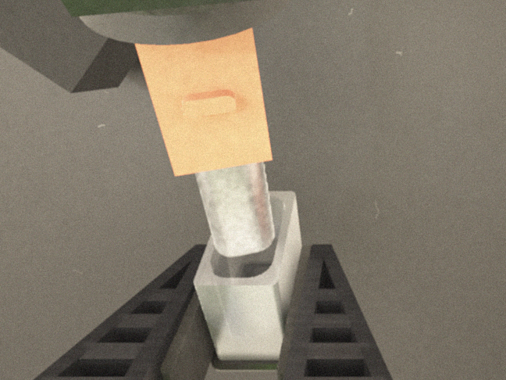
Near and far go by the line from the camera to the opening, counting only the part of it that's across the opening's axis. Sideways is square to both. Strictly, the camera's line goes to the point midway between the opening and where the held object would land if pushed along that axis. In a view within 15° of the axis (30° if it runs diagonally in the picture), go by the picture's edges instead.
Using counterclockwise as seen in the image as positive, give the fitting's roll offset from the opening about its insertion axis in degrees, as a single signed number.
16

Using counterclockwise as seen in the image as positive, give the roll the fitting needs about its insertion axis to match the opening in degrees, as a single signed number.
-16

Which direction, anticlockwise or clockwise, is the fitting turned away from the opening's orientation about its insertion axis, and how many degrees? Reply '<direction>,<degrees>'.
anticlockwise,16
